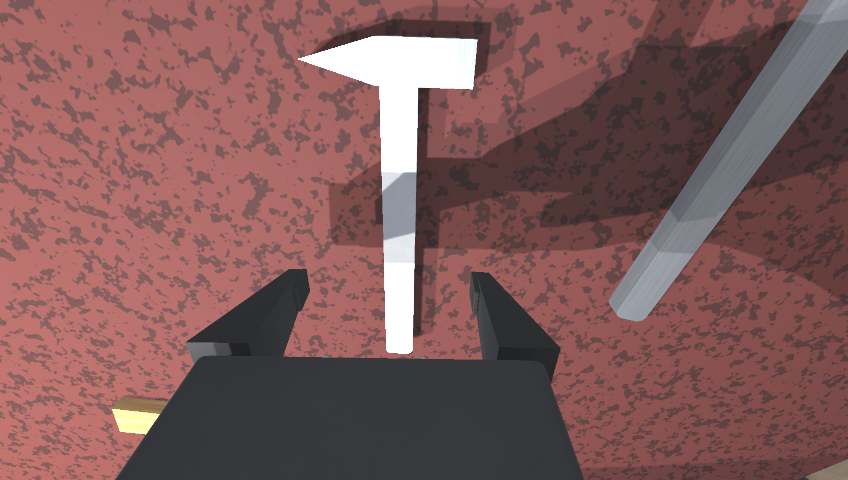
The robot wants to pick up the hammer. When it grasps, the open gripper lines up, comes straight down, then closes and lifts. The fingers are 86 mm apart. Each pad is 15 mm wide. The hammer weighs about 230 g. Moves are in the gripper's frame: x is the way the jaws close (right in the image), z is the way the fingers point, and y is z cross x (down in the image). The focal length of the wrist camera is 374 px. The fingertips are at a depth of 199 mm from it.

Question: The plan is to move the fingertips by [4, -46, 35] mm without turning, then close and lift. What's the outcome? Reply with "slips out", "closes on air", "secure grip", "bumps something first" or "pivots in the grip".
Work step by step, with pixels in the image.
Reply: Open fingertips: [322, 174] and [477, 177]
Their height above the table: 7 mm
Way in: clear.
The fingers overlap it by 8 mm from their tips.
Width at the pads: 18 mm
Once gripped, the pads press on it head-on.
Weight: about 230 g
Center of mass: [404, 89], 46 mm horizontally from the middle of where it's gripped
The pads can hold that.
Answer: secure grip

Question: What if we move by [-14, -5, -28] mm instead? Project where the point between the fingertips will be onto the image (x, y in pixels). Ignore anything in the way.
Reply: [353, 308]

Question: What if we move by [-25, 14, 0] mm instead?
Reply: [344, 300]

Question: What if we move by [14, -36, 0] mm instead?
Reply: [416, 220]

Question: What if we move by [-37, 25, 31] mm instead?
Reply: [336, 284]
